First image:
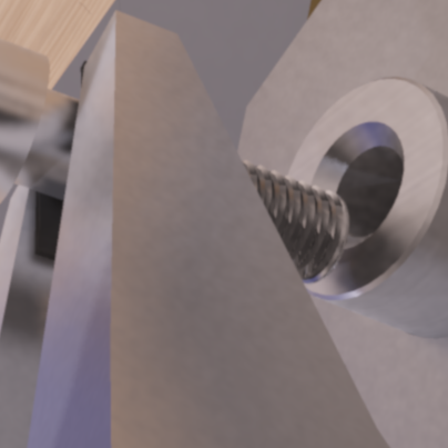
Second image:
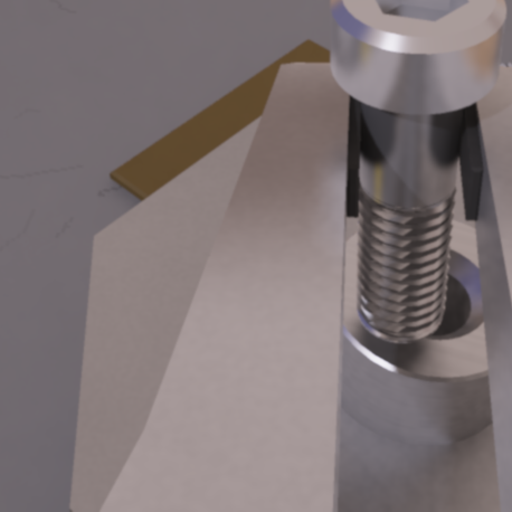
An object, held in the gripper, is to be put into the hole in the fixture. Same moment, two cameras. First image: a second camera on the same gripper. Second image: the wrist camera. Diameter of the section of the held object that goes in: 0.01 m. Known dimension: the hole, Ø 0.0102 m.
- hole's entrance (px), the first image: (353, 184)
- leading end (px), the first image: (321, 239)
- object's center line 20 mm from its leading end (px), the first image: (145, 176)
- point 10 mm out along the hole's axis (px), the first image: (275, 151)
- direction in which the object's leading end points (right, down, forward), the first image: [0.93, 0.33, 0.18]
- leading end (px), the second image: (399, 310)
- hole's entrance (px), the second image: (431, 289)
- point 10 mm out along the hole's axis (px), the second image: (444, 232)
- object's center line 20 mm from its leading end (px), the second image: (407, 175)
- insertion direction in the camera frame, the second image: [-0.07, 0.77, 0.64]
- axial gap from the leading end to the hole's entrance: 2.7 mm
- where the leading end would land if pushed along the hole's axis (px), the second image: (396, 325)
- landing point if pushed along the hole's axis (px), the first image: (342, 247)
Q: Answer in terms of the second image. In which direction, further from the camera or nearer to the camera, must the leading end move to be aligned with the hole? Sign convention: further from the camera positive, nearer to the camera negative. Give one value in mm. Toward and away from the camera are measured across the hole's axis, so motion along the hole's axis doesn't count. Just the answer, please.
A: 6.3
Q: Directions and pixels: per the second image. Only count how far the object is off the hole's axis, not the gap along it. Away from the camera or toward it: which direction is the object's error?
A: Toward the camera.
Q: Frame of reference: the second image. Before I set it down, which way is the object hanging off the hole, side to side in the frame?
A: Left
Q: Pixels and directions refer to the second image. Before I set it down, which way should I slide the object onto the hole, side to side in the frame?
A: Right
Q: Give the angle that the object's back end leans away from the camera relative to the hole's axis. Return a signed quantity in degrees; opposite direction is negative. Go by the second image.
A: 2
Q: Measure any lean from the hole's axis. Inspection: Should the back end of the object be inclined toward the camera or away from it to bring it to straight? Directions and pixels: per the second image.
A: The back end should be inclined 2° toward the camera.
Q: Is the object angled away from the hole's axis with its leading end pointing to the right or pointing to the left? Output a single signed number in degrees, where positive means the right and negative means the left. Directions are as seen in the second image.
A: 6
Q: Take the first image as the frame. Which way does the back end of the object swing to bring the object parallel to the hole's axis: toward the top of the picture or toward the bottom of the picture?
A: up
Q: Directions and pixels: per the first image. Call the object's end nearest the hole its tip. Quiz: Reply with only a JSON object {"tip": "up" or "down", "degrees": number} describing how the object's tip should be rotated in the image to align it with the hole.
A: {"tip": "down", "degrees": 3}
